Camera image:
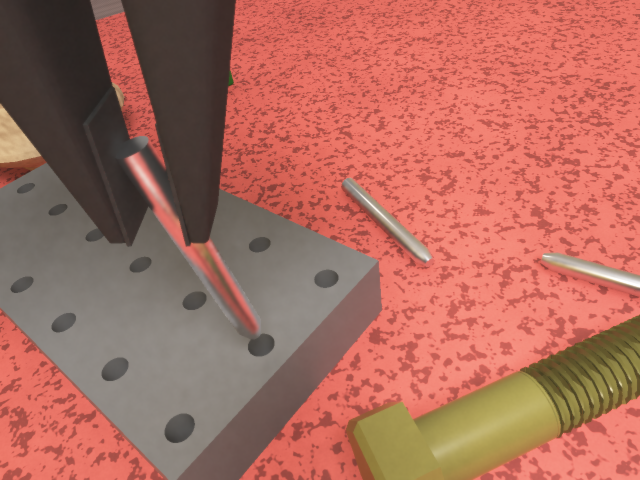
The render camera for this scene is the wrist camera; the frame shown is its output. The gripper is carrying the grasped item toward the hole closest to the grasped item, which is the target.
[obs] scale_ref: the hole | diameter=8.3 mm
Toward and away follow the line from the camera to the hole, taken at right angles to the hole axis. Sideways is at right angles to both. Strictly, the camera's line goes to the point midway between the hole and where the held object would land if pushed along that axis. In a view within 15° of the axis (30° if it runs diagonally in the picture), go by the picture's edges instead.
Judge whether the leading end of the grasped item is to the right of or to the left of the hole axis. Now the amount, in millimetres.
left, 1 mm

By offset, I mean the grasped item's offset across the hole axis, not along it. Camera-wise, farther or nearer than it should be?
Nearer

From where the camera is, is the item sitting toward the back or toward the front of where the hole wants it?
front

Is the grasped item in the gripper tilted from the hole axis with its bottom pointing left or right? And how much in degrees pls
right, 9°

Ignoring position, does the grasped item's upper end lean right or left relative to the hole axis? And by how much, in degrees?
left, 9°
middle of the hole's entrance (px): (261, 344)
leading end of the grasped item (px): (254, 333)
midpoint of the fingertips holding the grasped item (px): (166, 224)
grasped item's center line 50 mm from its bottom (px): (170, 206)
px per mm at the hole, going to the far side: 2.6
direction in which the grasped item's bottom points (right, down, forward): [0.28, 0.69, 0.66]
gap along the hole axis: 9 mm
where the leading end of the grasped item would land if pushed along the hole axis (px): (260, 350)
